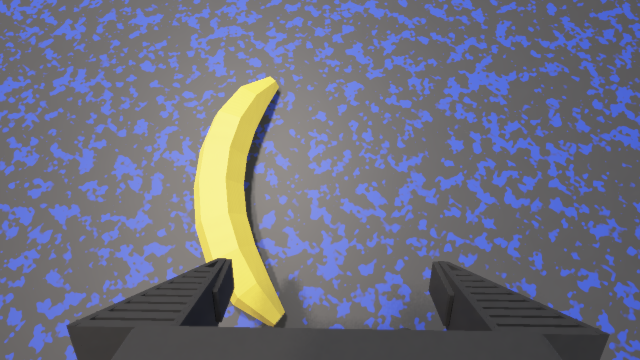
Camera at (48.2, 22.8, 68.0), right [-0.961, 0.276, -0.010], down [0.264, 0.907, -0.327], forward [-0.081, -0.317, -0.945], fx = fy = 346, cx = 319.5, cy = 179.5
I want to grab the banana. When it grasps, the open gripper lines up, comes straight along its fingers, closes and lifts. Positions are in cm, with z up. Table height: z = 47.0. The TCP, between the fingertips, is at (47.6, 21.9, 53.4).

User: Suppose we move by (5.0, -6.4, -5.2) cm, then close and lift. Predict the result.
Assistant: It's held firmly, and lifts cleanly.
